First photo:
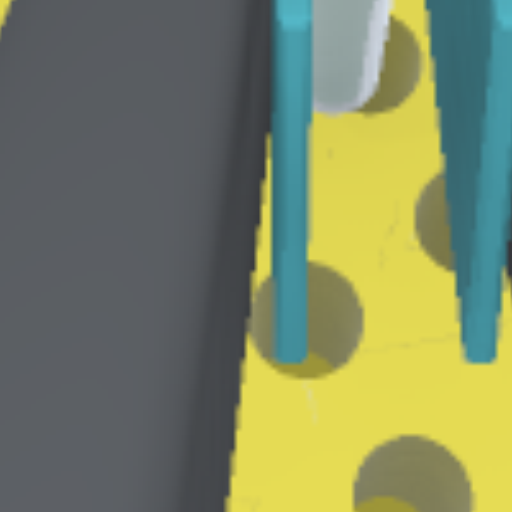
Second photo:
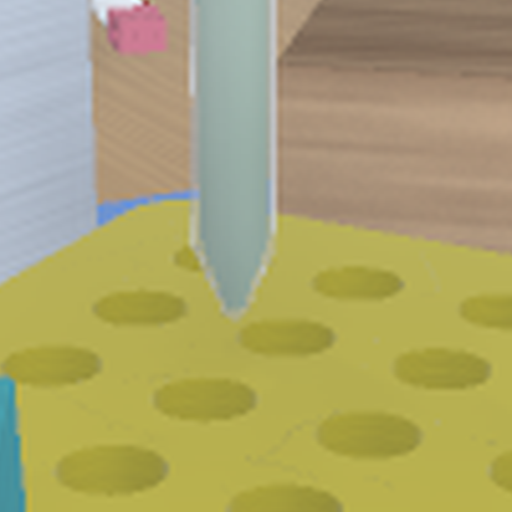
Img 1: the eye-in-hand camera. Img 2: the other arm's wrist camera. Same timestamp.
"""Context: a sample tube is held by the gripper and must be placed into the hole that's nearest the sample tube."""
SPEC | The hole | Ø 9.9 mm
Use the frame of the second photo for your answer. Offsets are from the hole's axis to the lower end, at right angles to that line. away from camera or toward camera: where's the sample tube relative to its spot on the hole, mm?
away from camera, 1 mm
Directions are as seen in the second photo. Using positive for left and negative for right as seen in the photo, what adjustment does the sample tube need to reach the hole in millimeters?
-5 mm
